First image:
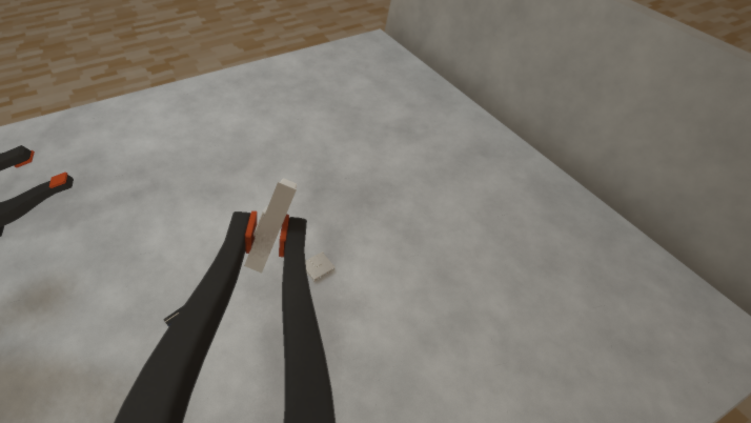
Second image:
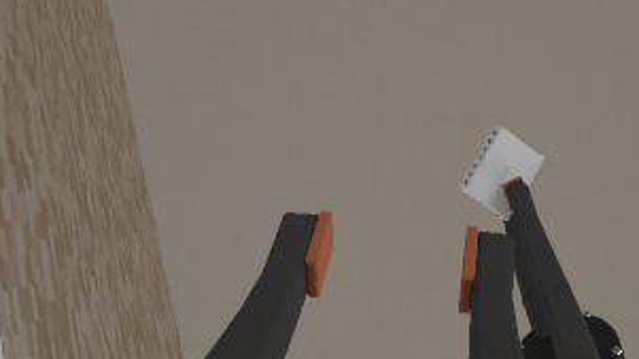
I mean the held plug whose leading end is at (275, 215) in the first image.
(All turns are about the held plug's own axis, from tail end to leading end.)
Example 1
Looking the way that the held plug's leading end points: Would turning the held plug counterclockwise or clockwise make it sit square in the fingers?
Counterclockwise
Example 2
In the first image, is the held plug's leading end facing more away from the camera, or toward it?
Away
